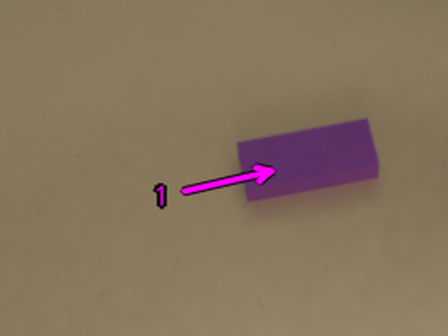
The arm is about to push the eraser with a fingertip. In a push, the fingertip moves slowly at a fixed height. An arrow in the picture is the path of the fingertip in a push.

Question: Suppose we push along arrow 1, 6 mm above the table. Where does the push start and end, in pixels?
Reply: From [184, 191] to [271, 171]

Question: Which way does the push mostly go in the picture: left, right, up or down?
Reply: right

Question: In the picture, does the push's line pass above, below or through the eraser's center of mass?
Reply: Through it

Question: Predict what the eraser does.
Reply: It slides along with almost no turn.
